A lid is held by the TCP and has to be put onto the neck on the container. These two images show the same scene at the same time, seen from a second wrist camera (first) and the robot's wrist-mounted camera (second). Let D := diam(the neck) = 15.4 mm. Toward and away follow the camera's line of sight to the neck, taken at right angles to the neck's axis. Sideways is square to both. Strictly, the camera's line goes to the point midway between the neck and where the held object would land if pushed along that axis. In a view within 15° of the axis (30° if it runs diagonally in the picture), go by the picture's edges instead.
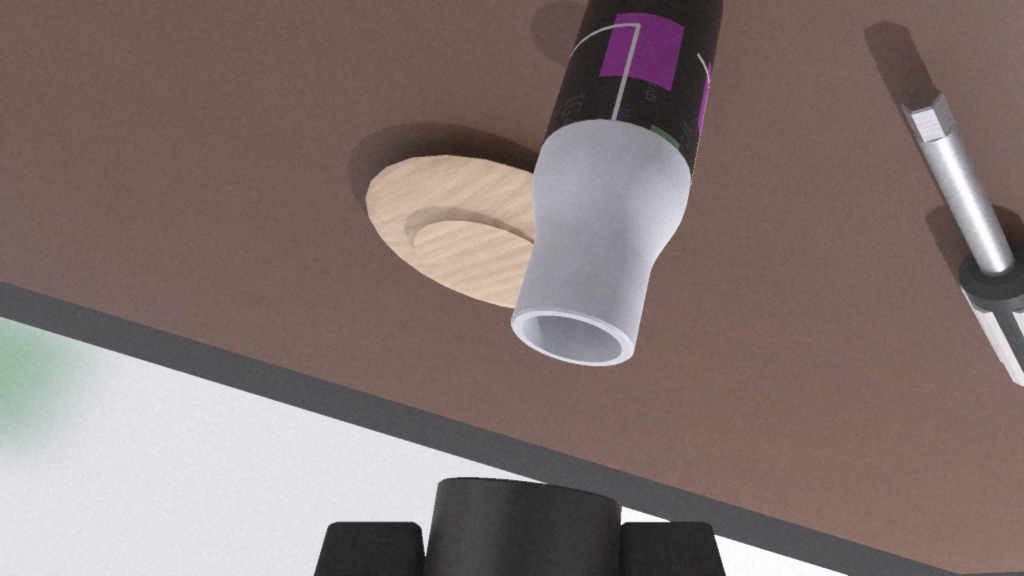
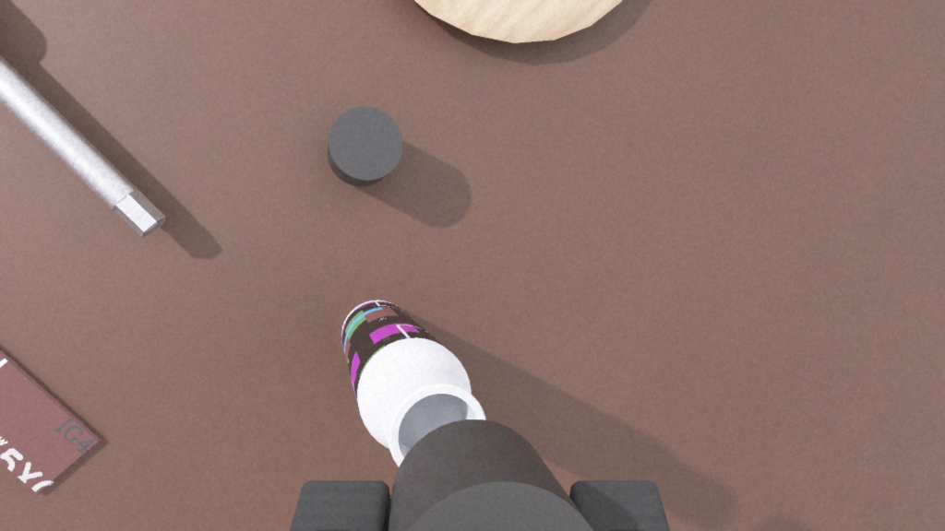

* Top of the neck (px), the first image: (570, 340)
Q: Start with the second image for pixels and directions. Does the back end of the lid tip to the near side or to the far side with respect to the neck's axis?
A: Near side
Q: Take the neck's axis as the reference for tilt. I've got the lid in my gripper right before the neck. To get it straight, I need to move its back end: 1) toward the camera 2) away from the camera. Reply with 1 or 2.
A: 2
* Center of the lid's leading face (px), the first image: (529, 493)
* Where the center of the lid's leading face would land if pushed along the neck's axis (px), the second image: (440, 446)
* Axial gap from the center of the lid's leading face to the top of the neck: 1.93 cm
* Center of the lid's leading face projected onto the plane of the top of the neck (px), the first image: (570, 333)
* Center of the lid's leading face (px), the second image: (471, 498)
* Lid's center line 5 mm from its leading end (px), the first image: (524, 543)
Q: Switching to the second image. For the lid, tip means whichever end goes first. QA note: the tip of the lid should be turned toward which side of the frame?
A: Left
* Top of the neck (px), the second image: (439, 434)
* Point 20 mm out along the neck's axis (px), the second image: (471, 485)
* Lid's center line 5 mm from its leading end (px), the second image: (476, 514)
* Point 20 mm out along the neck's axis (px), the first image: (529, 503)
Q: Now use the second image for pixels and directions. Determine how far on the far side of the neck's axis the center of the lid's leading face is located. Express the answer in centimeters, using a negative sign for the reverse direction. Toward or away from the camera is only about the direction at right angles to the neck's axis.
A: 0.17
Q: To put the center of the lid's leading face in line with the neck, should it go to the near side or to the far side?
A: Near side
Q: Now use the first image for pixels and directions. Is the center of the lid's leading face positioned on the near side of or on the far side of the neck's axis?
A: Near side
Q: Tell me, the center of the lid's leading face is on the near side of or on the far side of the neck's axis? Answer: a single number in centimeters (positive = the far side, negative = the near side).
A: -0.19
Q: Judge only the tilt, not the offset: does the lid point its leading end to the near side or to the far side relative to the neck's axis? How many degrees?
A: 3° to the near side
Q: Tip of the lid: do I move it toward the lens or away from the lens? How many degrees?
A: Away from the lens, 3°
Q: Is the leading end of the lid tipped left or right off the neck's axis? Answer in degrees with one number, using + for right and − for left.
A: -8
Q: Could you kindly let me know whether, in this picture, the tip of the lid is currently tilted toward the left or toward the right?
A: The tip is tilted toward the left.
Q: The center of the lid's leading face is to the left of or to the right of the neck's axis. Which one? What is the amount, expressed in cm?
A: 0.02 cm left
